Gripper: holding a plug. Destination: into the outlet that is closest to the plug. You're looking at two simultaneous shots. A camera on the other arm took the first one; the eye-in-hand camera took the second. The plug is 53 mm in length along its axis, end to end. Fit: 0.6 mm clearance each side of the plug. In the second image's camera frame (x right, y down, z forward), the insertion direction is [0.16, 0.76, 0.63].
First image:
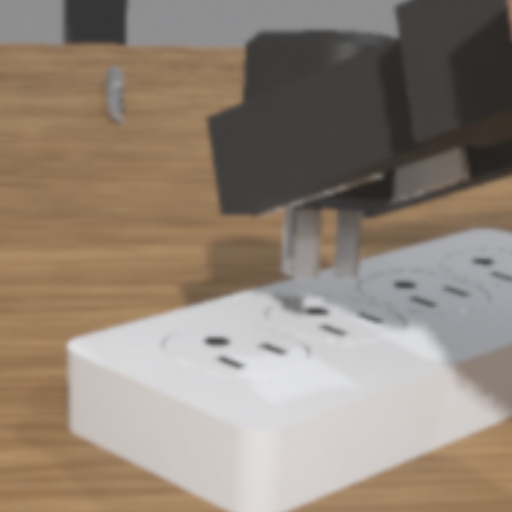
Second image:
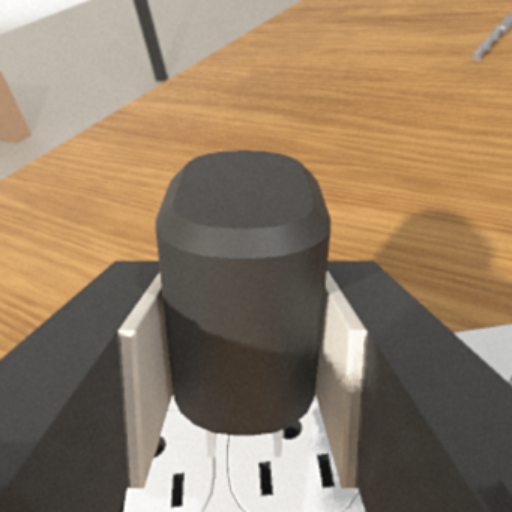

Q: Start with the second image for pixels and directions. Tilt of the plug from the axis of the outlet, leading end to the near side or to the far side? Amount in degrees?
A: 7 degrees to the near side
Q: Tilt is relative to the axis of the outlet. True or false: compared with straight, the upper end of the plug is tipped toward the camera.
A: False
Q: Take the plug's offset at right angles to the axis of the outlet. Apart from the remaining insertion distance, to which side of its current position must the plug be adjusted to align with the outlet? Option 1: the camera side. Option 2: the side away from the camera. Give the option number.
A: 1
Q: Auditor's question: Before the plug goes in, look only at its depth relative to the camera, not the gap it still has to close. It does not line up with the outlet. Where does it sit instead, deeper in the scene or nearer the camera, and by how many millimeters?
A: Deeper in the scene, 2.0 mm
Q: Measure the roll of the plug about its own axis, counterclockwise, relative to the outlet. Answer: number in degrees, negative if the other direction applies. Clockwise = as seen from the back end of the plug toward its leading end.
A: -2
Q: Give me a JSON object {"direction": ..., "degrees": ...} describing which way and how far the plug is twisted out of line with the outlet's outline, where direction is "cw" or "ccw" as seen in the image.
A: {"direction": "cw", "degrees": 2}
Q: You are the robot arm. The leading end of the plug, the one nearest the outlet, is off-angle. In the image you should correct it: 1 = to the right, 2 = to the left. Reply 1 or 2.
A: 1
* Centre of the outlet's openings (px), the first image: x=335, y=318
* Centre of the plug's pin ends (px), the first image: x=309, y=276
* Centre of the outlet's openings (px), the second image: x=292, y=451
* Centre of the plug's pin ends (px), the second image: x=244, y=424
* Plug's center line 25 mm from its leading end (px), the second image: x=244, y=327
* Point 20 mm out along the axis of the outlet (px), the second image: x=281, y=397
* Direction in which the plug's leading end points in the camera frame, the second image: [0.00, 0.86, 0.51]
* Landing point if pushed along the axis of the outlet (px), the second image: x=253, y=453
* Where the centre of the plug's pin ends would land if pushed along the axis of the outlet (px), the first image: x=306, y=325
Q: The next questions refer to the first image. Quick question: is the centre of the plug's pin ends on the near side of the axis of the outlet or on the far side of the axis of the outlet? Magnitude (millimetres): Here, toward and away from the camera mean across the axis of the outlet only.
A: 5.8 mm to the near side
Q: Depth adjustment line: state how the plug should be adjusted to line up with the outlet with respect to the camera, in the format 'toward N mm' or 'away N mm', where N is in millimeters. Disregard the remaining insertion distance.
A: away 5.8 mm
